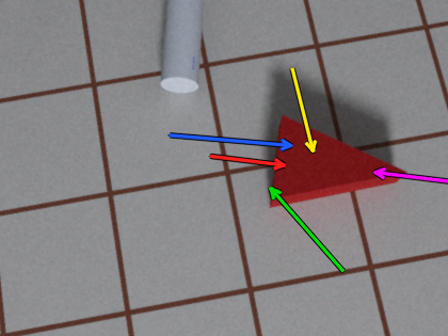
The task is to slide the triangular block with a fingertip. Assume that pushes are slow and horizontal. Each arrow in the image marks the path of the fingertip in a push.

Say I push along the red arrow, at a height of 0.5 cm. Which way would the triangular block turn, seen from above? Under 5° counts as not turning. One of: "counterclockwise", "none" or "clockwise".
none
